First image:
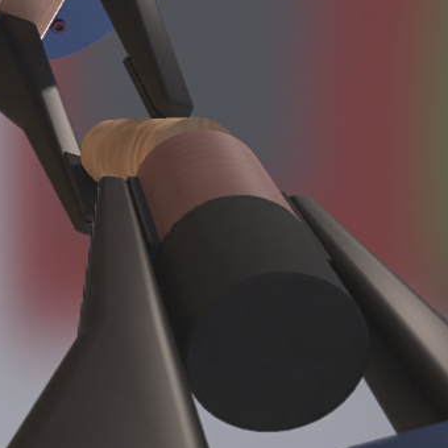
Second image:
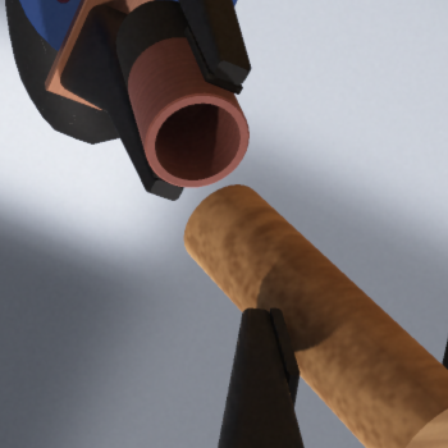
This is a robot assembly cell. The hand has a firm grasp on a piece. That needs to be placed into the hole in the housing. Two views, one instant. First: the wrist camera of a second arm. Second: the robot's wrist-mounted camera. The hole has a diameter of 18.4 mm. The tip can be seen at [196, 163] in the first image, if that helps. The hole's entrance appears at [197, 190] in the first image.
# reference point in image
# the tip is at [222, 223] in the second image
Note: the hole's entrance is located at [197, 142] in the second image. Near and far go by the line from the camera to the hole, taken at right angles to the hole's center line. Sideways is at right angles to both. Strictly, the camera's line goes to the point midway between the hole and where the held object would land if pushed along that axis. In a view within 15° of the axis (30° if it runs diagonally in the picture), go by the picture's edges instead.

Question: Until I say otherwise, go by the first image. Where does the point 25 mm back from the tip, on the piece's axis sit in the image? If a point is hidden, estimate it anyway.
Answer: [157, 158]
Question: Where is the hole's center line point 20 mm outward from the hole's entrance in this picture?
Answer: [178, 150]
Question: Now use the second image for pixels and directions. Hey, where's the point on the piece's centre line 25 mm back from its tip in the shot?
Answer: [297, 298]
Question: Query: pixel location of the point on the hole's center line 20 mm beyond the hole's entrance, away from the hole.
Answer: [216, 193]
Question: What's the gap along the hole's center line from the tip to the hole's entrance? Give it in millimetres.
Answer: 22.7 mm
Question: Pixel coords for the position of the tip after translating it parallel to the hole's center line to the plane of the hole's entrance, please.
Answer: [201, 164]
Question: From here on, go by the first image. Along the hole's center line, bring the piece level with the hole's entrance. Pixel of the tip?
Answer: [220, 210]
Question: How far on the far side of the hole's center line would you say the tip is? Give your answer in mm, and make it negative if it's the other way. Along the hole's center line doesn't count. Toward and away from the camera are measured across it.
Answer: +5.1
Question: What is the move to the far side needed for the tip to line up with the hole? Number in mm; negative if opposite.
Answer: -5.1
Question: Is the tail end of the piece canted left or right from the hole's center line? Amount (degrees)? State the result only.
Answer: Left, 16 degrees
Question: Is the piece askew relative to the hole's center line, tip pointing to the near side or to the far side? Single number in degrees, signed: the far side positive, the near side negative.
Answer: -13
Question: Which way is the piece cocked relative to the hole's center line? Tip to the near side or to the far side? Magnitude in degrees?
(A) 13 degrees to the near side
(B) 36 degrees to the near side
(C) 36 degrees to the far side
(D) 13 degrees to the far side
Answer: A
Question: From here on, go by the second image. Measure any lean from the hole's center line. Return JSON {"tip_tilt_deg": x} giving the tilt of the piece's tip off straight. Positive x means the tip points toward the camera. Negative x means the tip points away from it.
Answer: {"tip_tilt_deg": 10}
